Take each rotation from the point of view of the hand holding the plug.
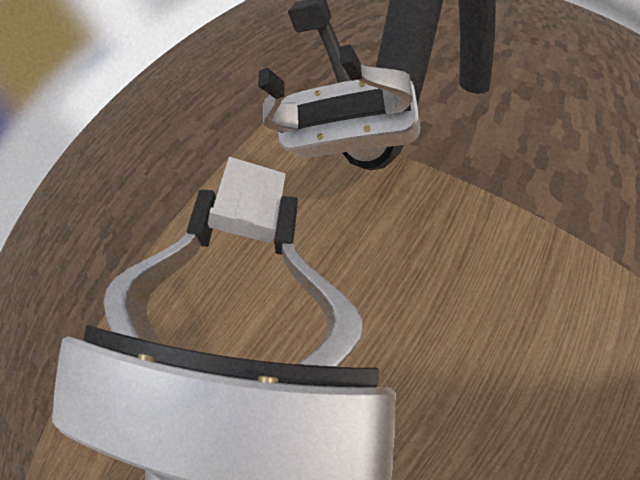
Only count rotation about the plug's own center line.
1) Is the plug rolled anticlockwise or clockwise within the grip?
Clockwise
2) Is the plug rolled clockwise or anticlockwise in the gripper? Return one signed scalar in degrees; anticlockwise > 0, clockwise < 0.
-18.9
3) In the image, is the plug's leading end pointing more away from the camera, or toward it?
Away
